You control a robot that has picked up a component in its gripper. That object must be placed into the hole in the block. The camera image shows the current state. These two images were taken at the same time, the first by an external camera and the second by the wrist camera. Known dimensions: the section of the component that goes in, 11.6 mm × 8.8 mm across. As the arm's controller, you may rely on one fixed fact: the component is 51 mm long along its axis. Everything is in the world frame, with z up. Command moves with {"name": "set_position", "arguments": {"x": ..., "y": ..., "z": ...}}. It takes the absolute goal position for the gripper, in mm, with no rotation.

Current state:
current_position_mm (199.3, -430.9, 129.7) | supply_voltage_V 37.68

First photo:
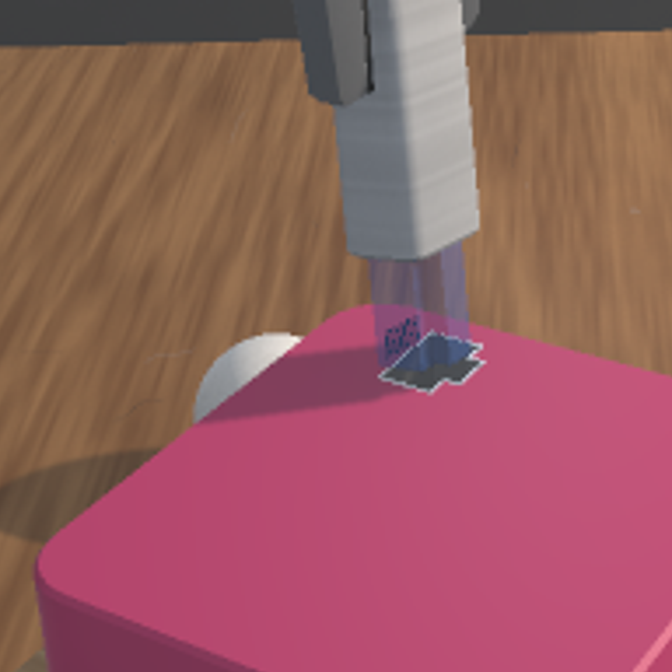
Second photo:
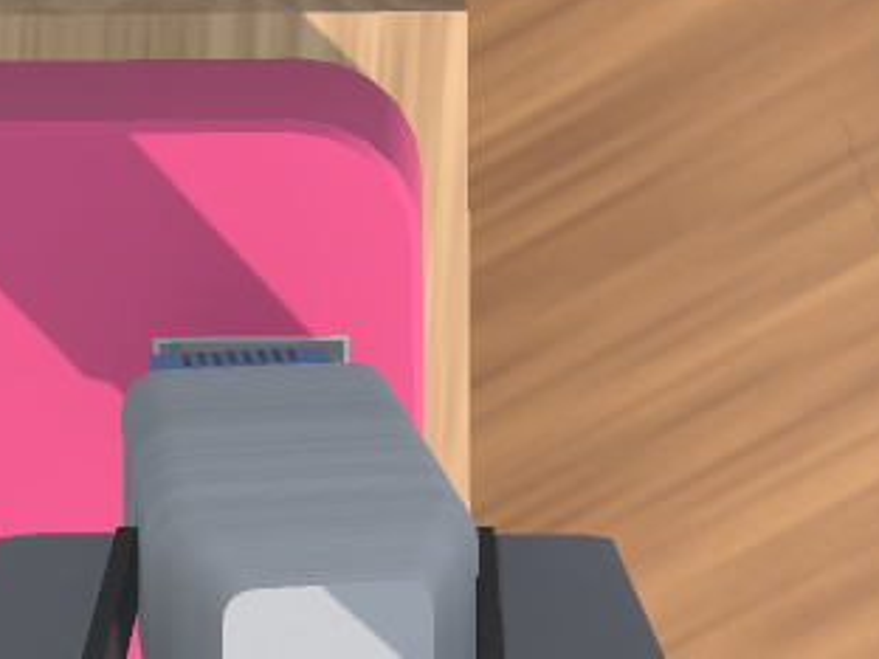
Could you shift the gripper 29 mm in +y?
{"name": "set_position", "arguments": {"x": 199.3, "y": -401.9, "z": 129.7}}
